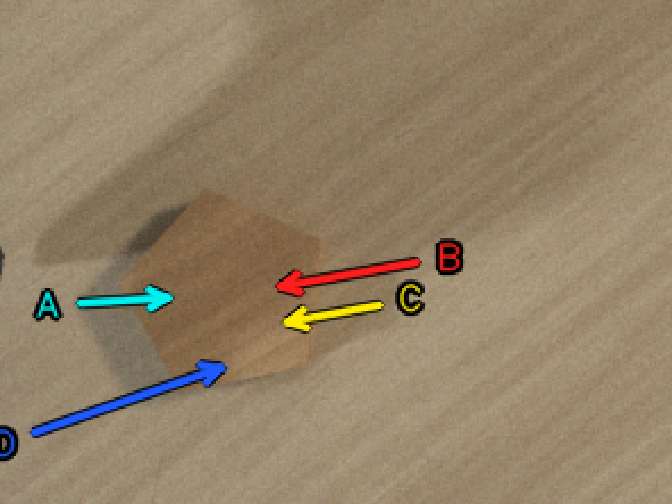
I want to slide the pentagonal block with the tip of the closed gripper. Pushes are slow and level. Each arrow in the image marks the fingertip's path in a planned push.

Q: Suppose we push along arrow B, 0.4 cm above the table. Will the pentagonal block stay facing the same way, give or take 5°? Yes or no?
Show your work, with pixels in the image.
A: The push goes from (416, 262) to (280, 286).
In the image, it goes mostly left.
The center of mass is at (231, 292).
The push's line passes through the center of mass.
Pushing left, through the center of mass, slides it with almost no turn.
Answer: Yes
